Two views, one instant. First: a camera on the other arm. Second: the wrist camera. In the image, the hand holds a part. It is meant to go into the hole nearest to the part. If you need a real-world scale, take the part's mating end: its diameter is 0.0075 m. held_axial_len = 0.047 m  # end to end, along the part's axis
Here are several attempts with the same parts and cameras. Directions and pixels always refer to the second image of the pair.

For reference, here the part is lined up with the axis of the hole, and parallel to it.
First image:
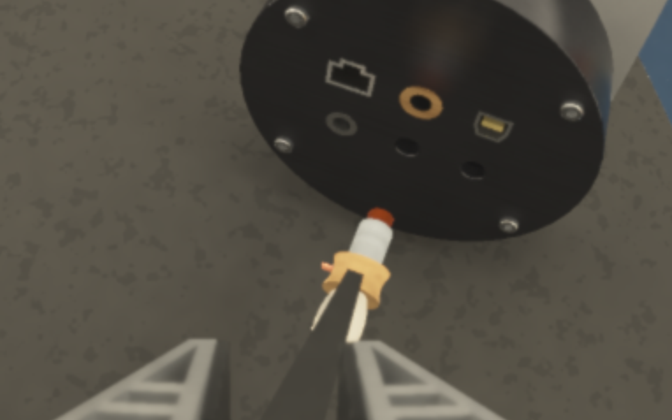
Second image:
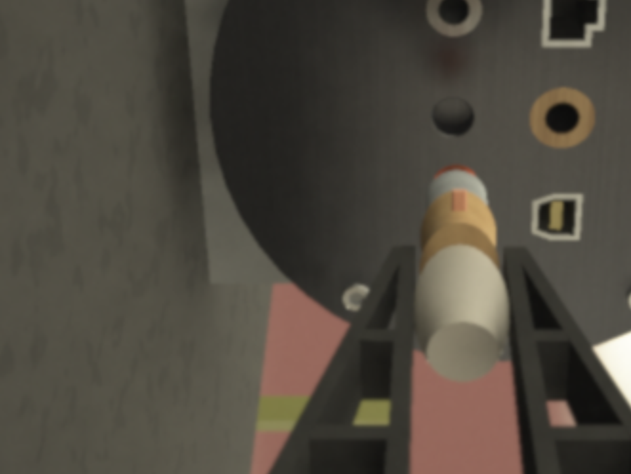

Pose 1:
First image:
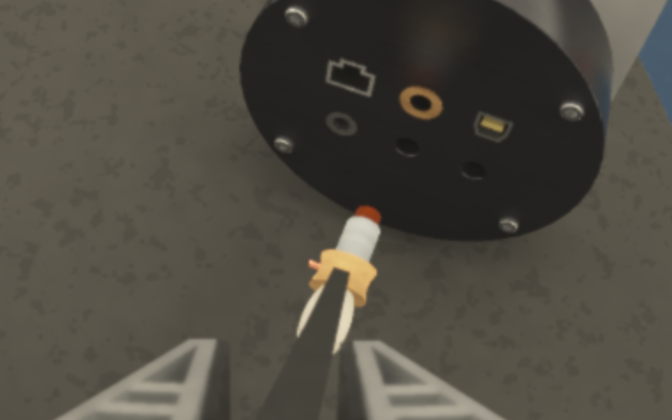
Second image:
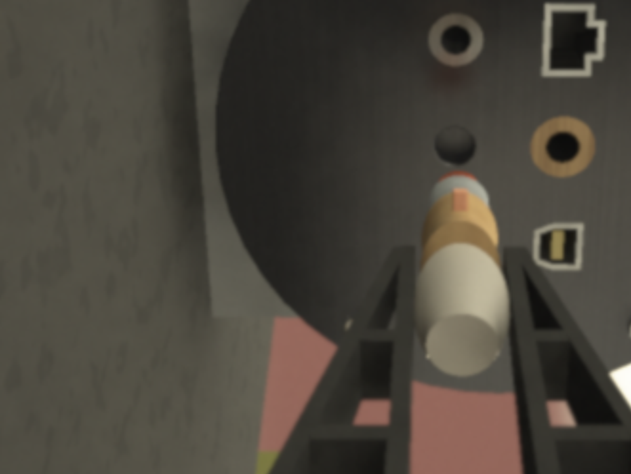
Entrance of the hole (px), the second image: [454, 146]
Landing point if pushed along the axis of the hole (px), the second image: [454, 129]

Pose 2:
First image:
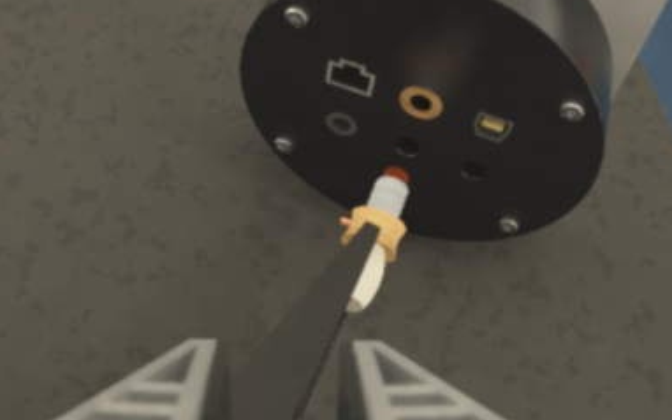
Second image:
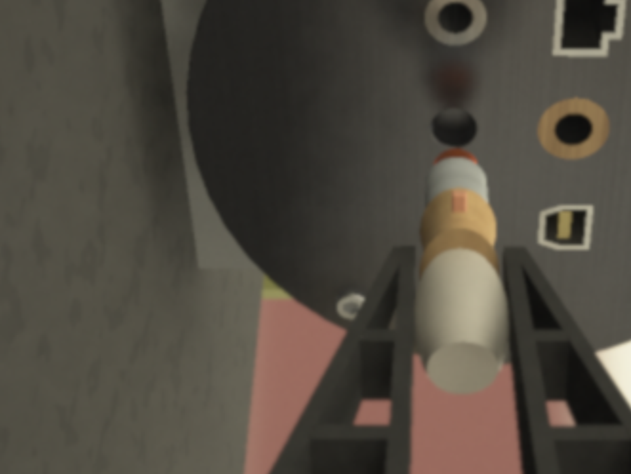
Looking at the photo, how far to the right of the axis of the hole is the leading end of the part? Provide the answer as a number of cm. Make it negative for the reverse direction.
0.01
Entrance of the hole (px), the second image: [453, 128]
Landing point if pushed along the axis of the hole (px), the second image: [454, 128]

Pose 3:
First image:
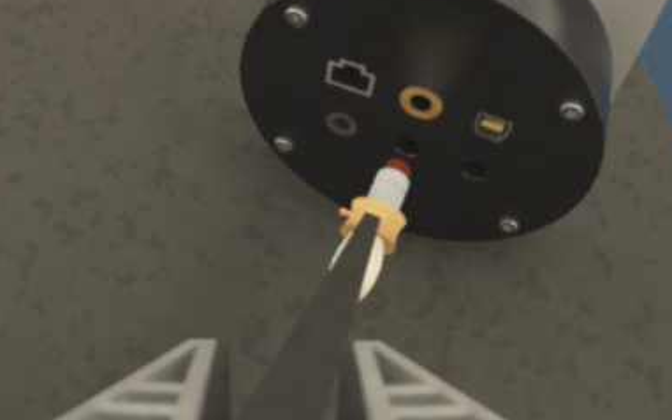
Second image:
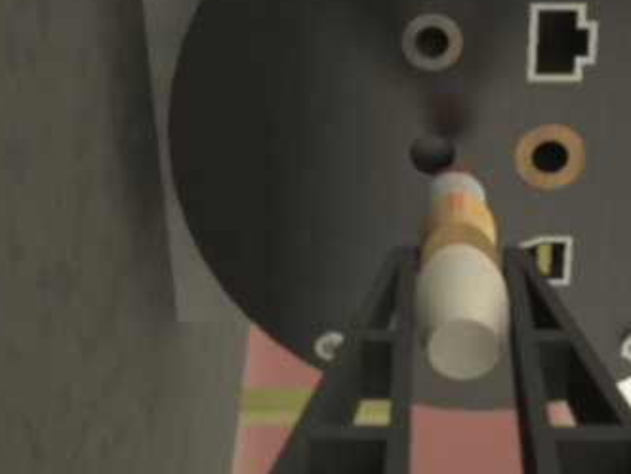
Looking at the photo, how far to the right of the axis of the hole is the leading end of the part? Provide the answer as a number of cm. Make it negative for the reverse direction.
0.38
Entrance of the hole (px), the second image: [431, 156]
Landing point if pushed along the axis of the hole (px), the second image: [452, 155]
